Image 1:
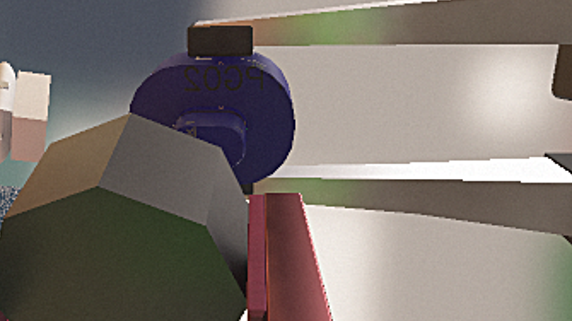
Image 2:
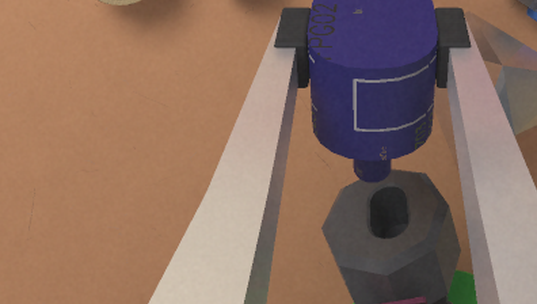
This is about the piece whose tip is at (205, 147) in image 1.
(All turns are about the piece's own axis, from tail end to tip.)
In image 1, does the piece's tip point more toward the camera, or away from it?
toward
